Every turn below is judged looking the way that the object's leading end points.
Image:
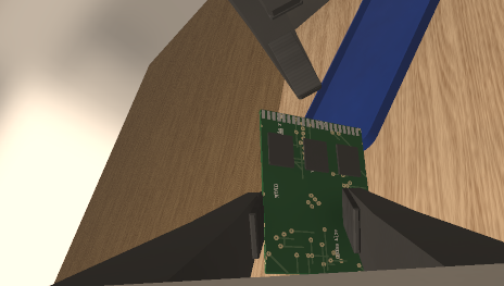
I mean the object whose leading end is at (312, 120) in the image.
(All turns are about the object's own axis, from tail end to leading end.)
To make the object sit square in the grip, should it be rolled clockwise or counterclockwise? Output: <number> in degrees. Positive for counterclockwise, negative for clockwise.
24
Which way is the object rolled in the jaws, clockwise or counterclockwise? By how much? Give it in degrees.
24° clockwise
